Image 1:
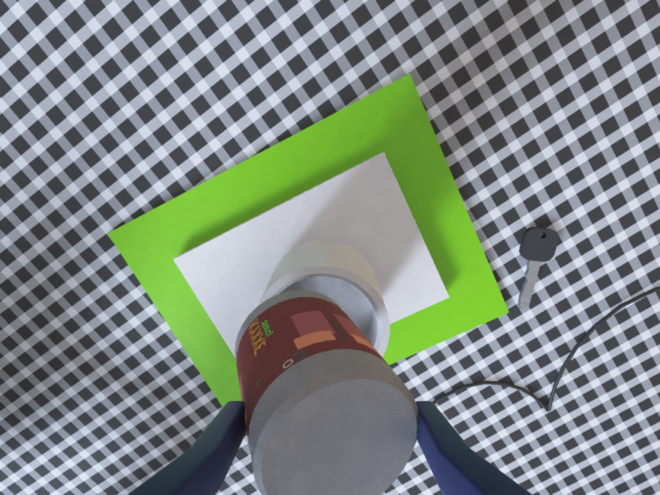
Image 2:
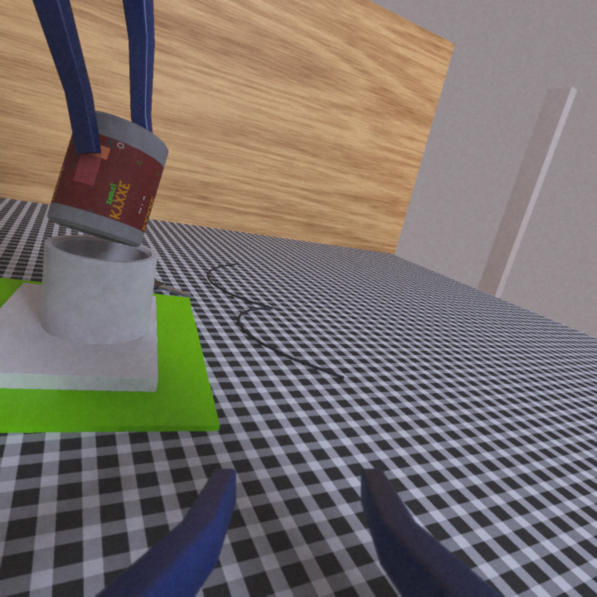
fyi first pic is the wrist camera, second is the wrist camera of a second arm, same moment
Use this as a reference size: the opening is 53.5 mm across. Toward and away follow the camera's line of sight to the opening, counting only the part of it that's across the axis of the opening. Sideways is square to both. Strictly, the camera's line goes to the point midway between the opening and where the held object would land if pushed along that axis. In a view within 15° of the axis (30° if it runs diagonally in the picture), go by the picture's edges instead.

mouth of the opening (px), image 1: (321, 331)
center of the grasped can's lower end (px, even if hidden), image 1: (294, 342)
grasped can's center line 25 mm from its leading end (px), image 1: (308, 374)
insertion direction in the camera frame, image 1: [0.00, -0.25, 0.97]
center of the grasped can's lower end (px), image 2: (94, 234)
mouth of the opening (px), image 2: (104, 247)
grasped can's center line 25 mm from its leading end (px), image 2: (107, 194)
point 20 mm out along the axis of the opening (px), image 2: (107, 216)
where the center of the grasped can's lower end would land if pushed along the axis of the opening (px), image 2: (93, 250)
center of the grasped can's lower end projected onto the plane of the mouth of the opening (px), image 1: (296, 332)
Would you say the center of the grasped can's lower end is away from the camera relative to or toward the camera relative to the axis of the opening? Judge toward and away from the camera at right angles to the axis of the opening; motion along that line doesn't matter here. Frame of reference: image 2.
toward
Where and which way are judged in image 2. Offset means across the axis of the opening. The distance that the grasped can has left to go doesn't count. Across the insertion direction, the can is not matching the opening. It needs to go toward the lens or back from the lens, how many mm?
Back from the lens, 10.7 mm.
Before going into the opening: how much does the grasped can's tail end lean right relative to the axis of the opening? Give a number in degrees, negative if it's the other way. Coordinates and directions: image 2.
+10.7
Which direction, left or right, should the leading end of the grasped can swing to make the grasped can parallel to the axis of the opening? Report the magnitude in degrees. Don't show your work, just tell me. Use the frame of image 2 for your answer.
10.7° right
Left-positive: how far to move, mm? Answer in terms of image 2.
-5.7 mm
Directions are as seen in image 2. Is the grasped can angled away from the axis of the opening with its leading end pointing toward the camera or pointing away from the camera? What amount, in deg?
14.9° toward
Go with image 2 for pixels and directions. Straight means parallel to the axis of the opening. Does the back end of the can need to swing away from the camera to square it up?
No
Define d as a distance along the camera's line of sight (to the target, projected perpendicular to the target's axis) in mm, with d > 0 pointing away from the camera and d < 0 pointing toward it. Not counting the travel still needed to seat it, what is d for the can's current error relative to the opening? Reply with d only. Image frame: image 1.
2.1
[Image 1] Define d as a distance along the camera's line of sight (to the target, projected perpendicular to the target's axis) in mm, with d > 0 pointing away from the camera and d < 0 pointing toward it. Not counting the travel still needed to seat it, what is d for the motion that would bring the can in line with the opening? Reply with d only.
-2.1
